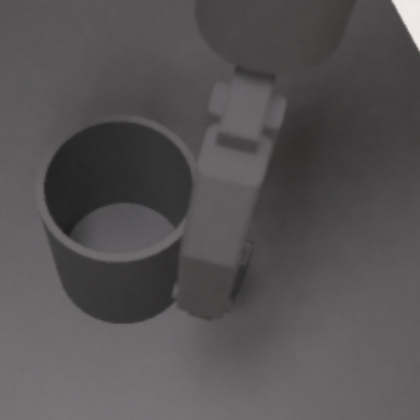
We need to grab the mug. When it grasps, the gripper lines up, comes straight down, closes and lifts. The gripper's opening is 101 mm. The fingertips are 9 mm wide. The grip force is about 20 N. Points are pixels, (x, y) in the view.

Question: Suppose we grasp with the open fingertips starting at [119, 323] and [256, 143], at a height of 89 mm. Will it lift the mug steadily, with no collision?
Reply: No
